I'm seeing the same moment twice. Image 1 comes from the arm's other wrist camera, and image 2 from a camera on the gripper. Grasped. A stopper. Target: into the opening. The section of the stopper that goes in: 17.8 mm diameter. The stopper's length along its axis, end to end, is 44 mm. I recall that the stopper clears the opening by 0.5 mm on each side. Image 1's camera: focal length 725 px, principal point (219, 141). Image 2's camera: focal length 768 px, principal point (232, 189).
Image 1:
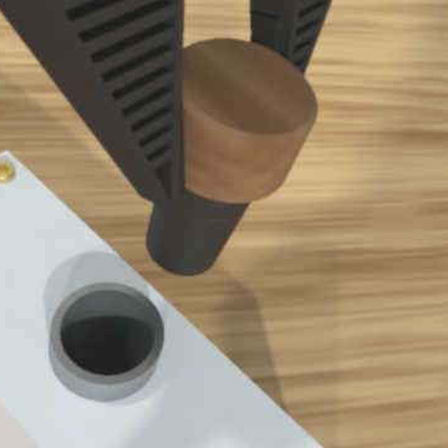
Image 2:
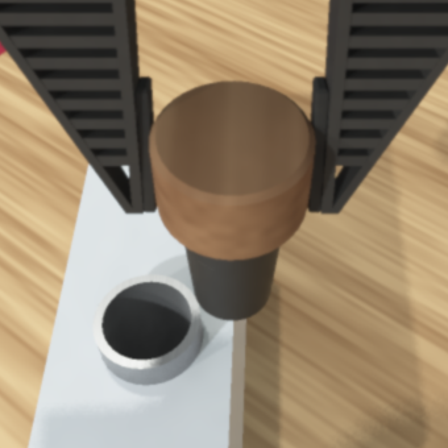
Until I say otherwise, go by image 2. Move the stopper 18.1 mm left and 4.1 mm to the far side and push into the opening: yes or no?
No. Swing the stopper's top 3° left and 3° to the far side, pivoting on its leading end. Then make that move, and push it straight in.
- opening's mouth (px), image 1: (108, 330)
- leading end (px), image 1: (182, 244)
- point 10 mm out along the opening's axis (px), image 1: (113, 304)
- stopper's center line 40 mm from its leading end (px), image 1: (239, 102)
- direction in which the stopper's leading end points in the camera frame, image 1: [-0.27, 0.68, 0.68]
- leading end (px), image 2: (232, 286)
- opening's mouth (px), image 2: (146, 319)
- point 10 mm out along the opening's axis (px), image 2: (139, 293)
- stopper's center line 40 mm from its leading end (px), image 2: (232, 152)
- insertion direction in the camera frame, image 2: [0.06, 0.65, 0.76]
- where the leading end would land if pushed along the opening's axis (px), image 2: (235, 318)
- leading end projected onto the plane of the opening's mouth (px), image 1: (172, 278)
